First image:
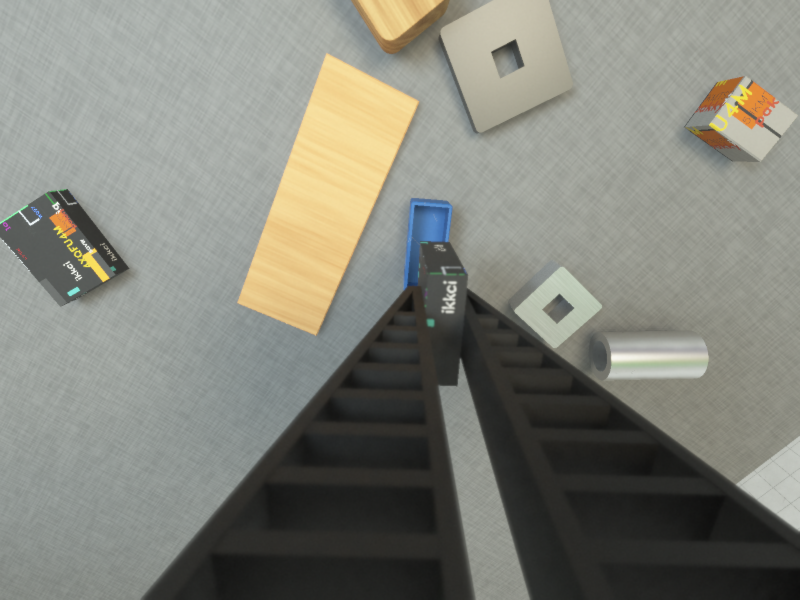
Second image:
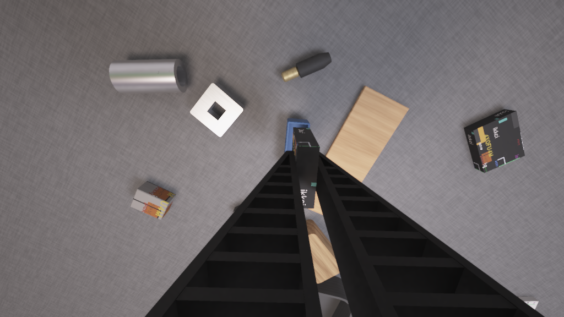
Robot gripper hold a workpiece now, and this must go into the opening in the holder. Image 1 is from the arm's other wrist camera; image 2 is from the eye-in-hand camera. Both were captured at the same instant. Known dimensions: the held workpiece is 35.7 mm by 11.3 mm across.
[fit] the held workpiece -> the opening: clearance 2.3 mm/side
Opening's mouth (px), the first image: [427, 250]
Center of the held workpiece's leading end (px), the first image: [431, 285]
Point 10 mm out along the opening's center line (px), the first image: [428, 255]
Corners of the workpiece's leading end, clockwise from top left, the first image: [420, 240], [449, 241], [443, 327], [415, 326]
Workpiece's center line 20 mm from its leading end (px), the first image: [436, 303]
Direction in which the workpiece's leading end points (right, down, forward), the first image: [0.00, -0.34, 0.94]
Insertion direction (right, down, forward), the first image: [0.00, -0.34, 0.94]
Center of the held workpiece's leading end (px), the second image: [299, 152]
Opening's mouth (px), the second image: [296, 147]
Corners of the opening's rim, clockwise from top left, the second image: [289, 123], [308, 124], [302, 169], [285, 168]
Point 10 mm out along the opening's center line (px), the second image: [297, 150]
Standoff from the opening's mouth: 34.1 mm
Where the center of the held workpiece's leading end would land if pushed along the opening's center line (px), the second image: [296, 139]
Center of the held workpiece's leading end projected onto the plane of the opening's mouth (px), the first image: [426, 263]

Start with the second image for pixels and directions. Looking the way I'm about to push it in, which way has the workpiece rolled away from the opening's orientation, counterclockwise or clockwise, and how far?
Counterclockwise, 3°.

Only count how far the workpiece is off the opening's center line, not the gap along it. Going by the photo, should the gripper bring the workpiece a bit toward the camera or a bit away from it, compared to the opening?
A bit away from the camera, 6.5 mm.

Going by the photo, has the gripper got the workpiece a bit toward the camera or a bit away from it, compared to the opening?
A bit toward the camera, 6.5 mm.

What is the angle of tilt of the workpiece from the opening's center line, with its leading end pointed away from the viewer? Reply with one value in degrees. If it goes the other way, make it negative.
0
